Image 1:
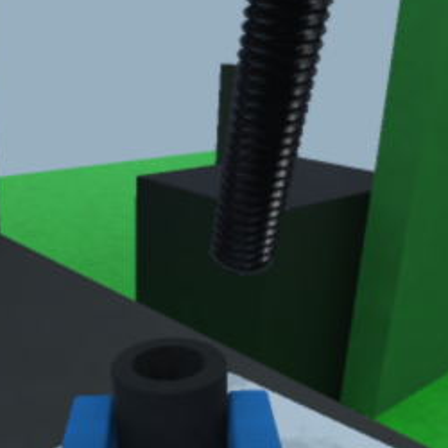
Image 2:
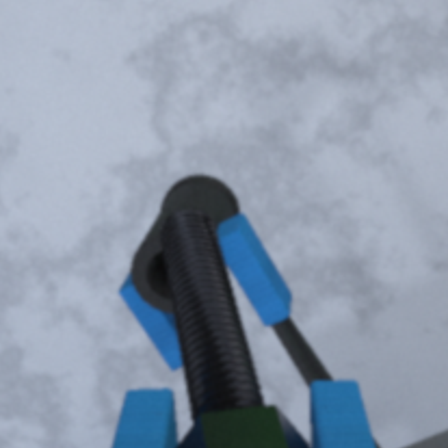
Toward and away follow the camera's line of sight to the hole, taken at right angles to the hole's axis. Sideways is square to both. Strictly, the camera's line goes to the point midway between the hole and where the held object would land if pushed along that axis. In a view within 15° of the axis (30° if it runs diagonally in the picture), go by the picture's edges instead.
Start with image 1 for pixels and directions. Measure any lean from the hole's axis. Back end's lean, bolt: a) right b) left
a
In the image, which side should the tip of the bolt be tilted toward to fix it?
Right
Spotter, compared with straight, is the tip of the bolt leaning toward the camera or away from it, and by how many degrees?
Away from the camera, 20°
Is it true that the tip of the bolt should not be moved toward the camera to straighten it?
No
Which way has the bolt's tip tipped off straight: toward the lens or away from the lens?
Away from the lens, by 20°.
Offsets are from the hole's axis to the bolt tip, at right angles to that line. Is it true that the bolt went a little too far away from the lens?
Yes
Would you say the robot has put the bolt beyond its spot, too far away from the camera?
Yes
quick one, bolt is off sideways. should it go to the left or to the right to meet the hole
to the left
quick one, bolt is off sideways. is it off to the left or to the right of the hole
to the right
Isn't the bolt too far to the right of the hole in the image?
Yes
